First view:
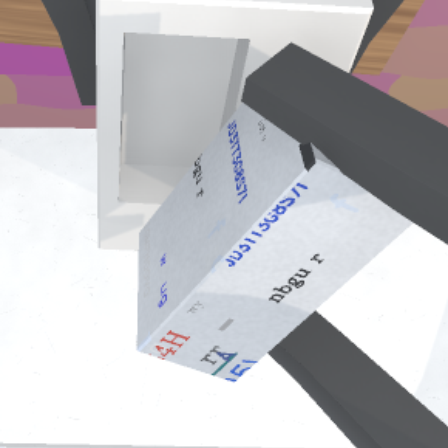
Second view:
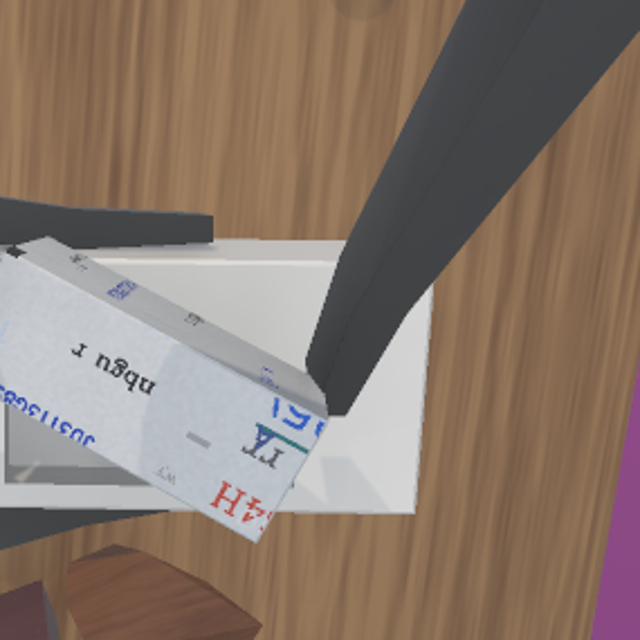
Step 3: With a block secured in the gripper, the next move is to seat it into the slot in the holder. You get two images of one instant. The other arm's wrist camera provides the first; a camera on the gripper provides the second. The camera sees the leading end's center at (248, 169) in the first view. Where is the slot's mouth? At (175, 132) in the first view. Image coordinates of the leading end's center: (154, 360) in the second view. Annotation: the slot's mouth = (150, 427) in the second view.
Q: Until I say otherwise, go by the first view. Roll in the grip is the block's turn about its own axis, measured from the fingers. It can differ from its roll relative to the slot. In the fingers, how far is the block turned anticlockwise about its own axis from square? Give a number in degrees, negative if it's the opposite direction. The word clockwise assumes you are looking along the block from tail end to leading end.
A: -26
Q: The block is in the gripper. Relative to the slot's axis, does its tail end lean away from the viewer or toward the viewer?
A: Toward
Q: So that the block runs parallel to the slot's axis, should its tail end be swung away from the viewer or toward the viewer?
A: Away
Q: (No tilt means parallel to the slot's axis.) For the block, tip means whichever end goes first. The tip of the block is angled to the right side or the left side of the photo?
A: It is angled to the left side.
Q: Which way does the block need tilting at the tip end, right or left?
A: Right
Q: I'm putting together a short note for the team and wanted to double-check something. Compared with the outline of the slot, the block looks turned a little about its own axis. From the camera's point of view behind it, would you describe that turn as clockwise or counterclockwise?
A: Clockwise
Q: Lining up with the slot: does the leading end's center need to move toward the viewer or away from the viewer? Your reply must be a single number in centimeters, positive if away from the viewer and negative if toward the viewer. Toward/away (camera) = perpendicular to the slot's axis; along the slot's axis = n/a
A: -0.15
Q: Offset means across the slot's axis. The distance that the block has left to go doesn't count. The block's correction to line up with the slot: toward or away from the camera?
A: Toward
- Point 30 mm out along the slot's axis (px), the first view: (175, 303)
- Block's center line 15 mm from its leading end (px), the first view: (261, 241)
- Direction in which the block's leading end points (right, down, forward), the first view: [0.00, -0.58, 0.81]
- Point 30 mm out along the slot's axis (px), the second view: (167, 496)
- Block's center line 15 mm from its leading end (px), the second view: (139, 382)
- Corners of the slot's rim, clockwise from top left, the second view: (4, 366), (300, 370), (294, 488), (4, 483)
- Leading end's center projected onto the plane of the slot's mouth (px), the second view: (151, 350)
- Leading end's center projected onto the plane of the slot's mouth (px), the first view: (245, 135)
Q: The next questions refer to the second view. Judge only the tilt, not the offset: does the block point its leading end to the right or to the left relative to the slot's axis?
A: Right
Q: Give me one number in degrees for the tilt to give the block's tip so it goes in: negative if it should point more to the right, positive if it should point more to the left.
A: +11°
